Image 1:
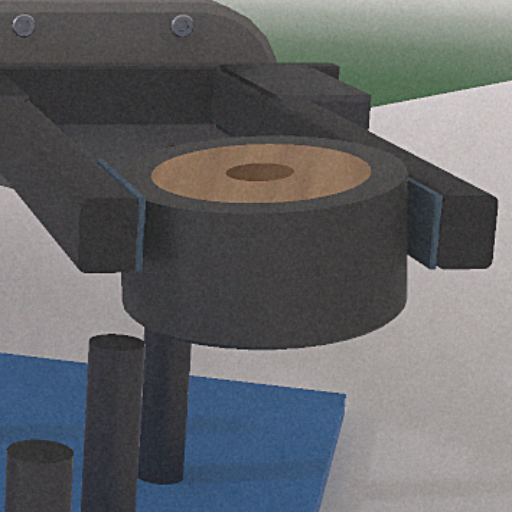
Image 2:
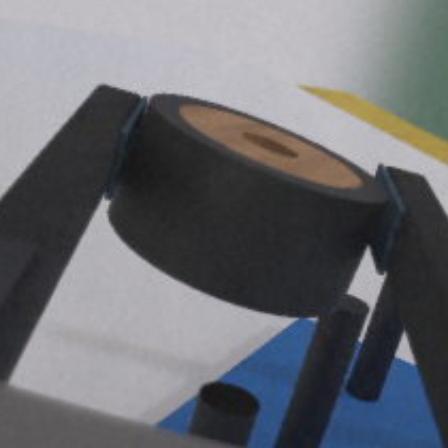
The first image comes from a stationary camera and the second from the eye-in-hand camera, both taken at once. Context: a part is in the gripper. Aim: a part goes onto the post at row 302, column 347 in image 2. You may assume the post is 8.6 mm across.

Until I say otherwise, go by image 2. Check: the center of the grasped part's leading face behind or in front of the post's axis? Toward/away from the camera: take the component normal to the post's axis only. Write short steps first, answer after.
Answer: Image 2: lower end at x=224, y=256, post at x=347, y=302
Image 1: lower end at x=262, y=301, post at x=117, y=342
Let g be the gap along the axis, d the offset away from image 2's camera, and s the offset to the right in image 2
s ≈ -23.2 mm
In image 2 it looks 0.5 mm out along the axis: 0.93 g + 0.36 d + 0.03 s = 0.5
In image 1 it looks 7.7 mm out along the axis: 0.96 g - 0.29 d - 0.03 s = 7.7
Solving: g = 4.7 mm, d = -8.7 mm
Answer: In front
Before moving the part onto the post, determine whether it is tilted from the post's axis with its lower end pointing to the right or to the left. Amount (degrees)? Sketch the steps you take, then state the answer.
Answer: Lower end at x=224, y=256
20 mm back along its center line: x=268, y=151
If it were straight, that would be at x=256, y=148
The difference has a component of 11.5 px to the right
At about 5.97 px/mm, that's 11.5 / 5.97 = 1.9 mm
Its tail end leans asin(1.9 / 20) = 5° that way, so its lower end points to the left
Answer: 5° left
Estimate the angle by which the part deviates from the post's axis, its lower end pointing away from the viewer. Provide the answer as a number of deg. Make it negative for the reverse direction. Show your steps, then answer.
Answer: Lower end at x=224, y=256
20 mm back along its center line: x=268, y=151
If it were straight, that would be at x=256, y=148
The difference has a component of 1.7 px away from the viewer
At about 1.5 px/mm, that's 1.7 / 1.5 = 1.1 mm
Its tail end leans asin(1.1 / 20) = 3° that way, so its lower end points toward the viewer
Answer: -3
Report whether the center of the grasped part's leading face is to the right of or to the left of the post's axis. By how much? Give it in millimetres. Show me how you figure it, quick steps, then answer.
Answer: Lower end at x=224, y=256, post at x=347, y=302
Gap along the axis ≈ 4.6 mm
Pushed straight on, it lands at x=217, y=280
Its miss has a component of 130.7 px to the left
Scale that way ≈ 5.63 px/mm
Offset = 130.7 / 5.63 = 23.2 mm
Answer: 23.2 mm left
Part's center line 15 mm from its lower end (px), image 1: x=260, y=210
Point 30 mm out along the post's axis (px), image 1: x=127, y=150
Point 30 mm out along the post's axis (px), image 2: x=399, y=149
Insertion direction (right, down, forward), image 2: [-0.29, 0.94, 0.20]
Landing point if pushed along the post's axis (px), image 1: x=260, y=329
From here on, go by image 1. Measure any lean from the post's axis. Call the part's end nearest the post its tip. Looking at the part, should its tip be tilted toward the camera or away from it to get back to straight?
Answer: toward
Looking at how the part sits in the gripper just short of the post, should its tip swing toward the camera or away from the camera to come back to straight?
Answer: Its tip should swing 4° toward the camera.
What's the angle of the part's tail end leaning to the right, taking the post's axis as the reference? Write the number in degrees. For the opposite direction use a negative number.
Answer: -5
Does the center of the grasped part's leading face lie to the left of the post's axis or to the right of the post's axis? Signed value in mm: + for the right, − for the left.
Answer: 21.7
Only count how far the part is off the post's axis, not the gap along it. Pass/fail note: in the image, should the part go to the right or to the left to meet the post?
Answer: To the left
